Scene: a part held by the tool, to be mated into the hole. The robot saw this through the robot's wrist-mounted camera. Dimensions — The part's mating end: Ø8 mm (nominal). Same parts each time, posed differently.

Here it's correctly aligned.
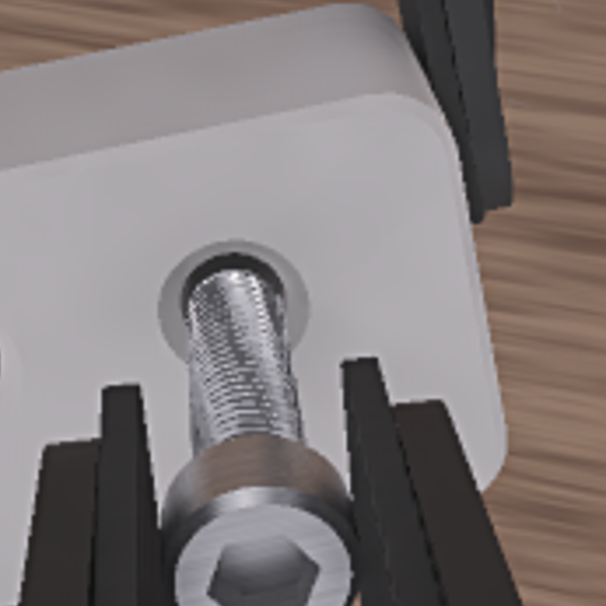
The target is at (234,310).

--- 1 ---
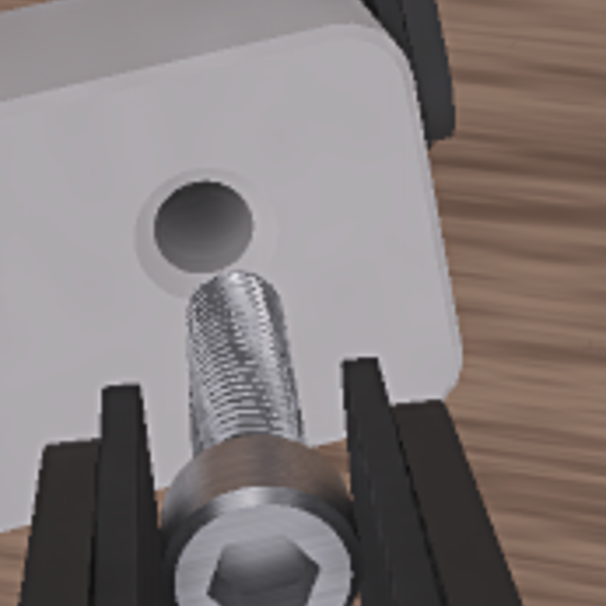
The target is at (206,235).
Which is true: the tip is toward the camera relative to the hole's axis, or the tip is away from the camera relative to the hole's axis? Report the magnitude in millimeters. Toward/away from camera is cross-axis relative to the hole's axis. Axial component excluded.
2.8 mm away
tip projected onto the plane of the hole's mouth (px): (217,263)

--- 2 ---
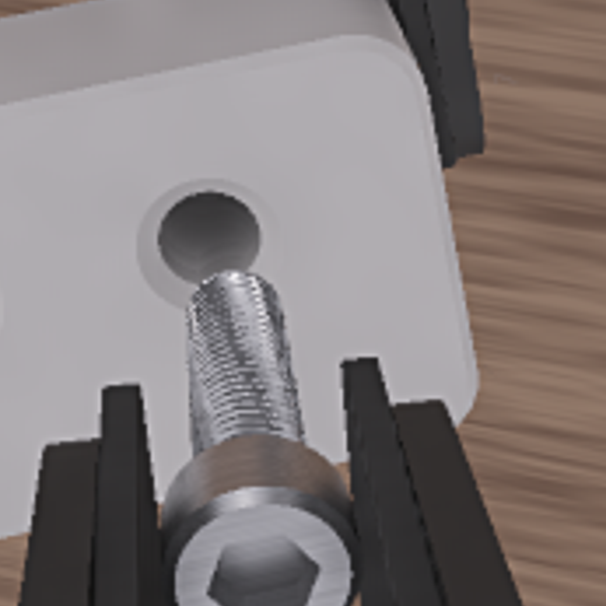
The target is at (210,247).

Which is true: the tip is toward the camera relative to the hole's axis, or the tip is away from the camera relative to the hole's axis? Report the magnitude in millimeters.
3.1 mm away
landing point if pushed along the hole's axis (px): (231,280)

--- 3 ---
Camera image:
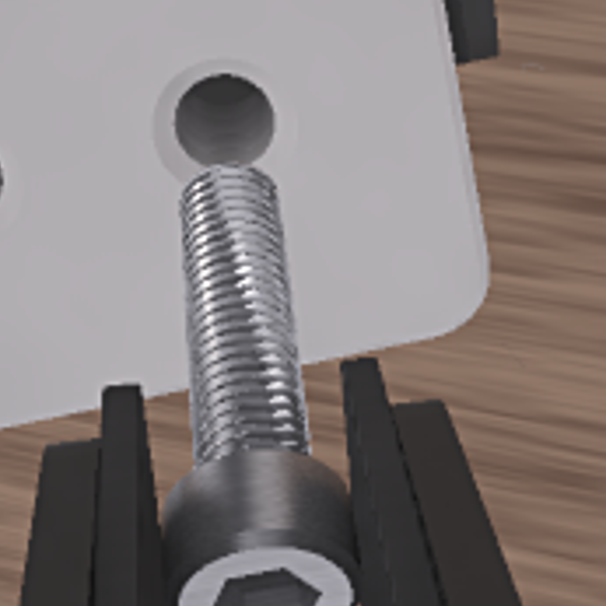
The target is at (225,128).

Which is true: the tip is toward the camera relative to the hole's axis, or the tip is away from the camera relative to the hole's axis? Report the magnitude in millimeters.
1.5 mm away
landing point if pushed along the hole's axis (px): (226,145)

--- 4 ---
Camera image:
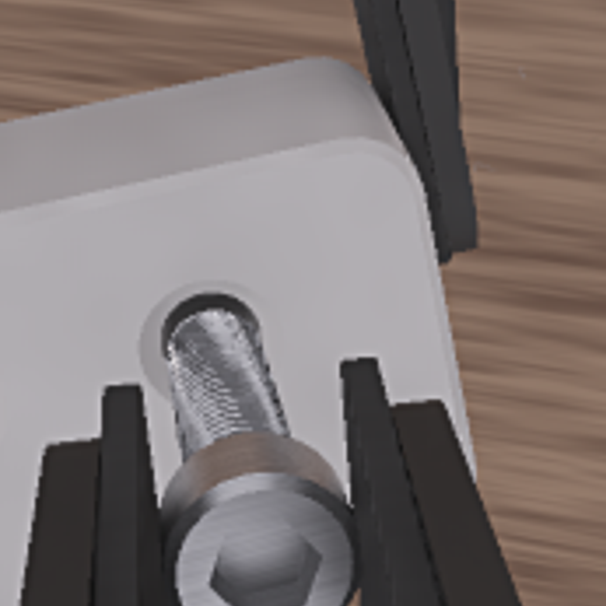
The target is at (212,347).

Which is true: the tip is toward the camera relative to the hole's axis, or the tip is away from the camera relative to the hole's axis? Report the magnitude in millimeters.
1.8 mm toward
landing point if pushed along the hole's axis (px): (211,327)

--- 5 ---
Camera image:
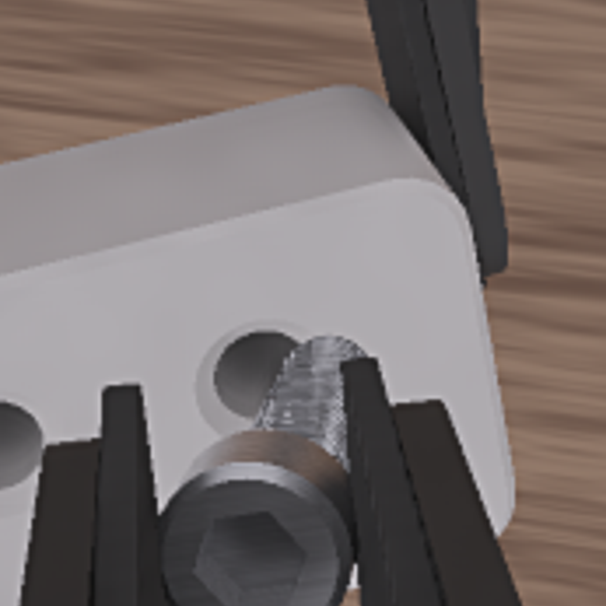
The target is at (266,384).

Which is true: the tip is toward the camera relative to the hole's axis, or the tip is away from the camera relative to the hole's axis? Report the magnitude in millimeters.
2.3 mm toward
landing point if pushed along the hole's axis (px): (314,340)

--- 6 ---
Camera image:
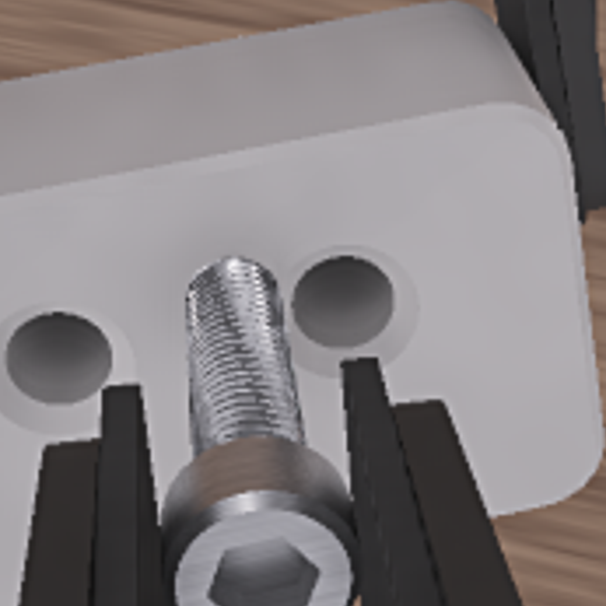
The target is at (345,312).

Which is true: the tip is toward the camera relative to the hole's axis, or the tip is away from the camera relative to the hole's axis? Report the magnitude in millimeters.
3.0 mm toward
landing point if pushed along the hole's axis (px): (233,298)

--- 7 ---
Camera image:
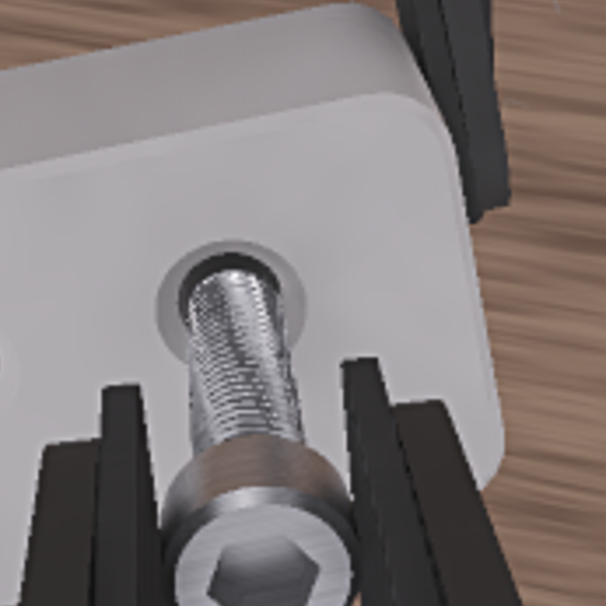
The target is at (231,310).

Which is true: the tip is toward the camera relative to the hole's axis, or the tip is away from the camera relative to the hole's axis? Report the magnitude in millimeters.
0.0 mm
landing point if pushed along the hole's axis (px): (234,310)
